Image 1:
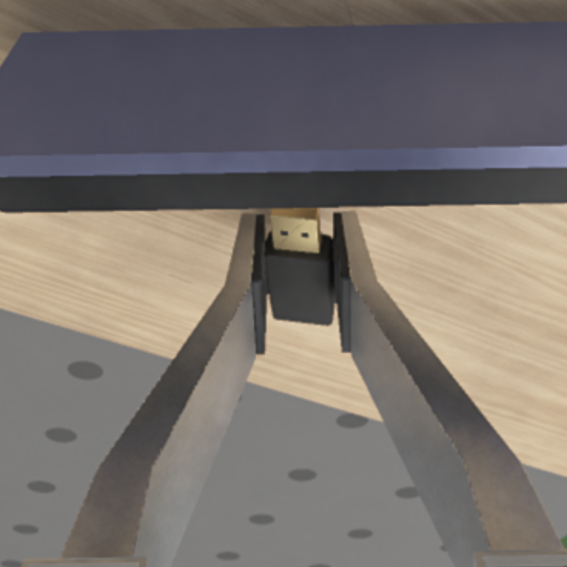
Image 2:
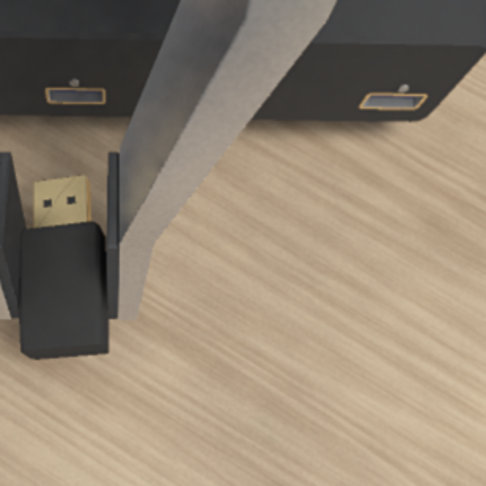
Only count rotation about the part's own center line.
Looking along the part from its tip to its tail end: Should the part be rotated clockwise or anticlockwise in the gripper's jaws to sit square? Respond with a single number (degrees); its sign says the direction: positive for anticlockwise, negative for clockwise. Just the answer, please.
11
